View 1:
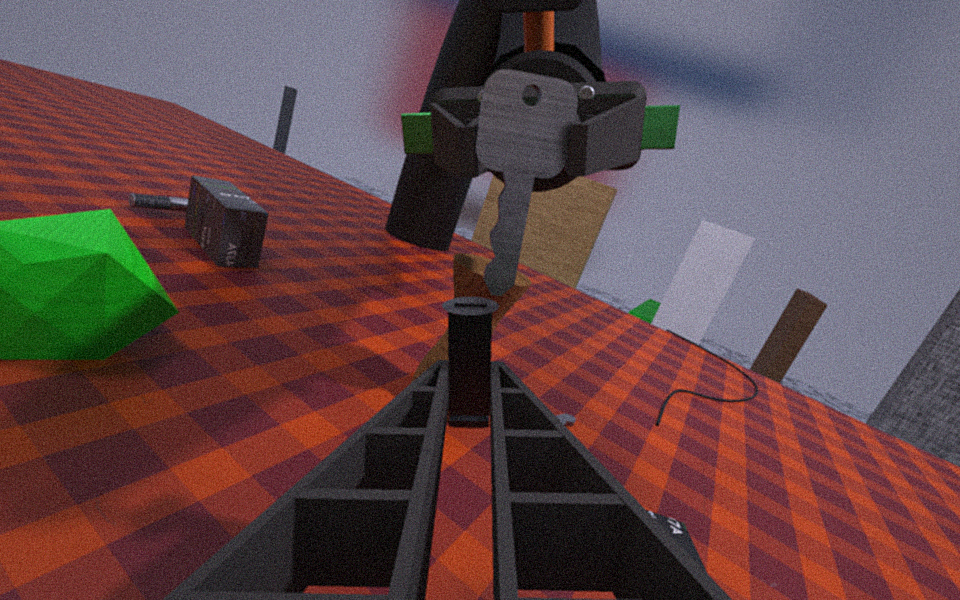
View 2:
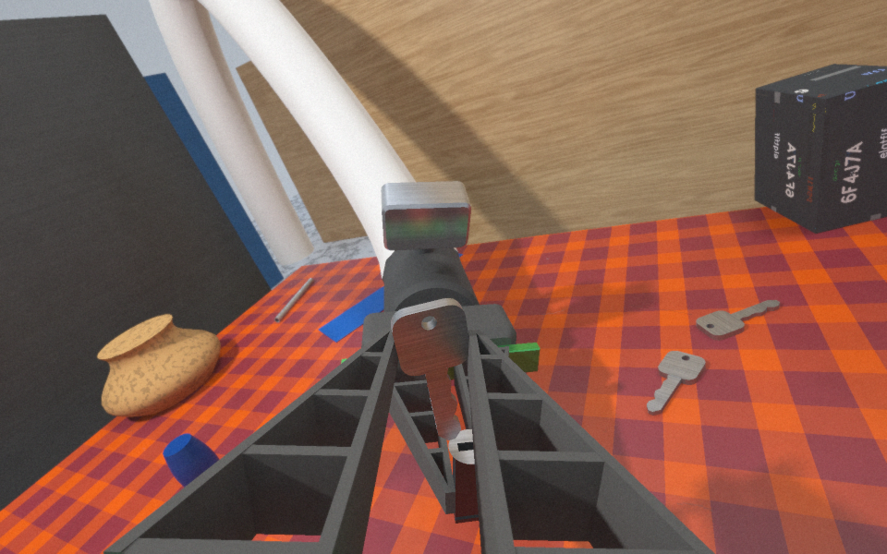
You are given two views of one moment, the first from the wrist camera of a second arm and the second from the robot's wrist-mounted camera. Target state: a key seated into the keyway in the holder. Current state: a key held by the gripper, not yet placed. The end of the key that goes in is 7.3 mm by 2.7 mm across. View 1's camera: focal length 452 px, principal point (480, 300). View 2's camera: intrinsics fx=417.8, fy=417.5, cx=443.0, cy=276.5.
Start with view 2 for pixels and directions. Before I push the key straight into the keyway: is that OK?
No. Swing the key's tail end 7.8° right and 2.1° away from the camera, pivoting on its tip. Turn it 4.9° clockwise, as seen from its tail end. Shift the key 5.9 mm right. Then guide it straight in.

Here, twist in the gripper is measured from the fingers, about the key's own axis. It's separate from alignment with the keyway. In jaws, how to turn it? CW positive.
+13.0°
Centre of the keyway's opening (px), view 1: (470, 305)
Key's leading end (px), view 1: (495, 293)
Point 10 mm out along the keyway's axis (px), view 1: (471, 264)
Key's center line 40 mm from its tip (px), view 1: (528, 107)
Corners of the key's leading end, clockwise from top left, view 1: (490, 291), (499, 292), (501, 296), (491, 294)
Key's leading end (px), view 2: (450, 436)
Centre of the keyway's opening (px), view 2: (470, 446)
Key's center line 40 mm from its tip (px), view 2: (429, 326)
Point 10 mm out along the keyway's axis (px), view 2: (470, 421)
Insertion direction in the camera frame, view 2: [0.01, 0.90, 0.43]
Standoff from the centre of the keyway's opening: 3.5 mm
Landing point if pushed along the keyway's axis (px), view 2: (451, 444)
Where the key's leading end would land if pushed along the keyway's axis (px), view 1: (495, 307)
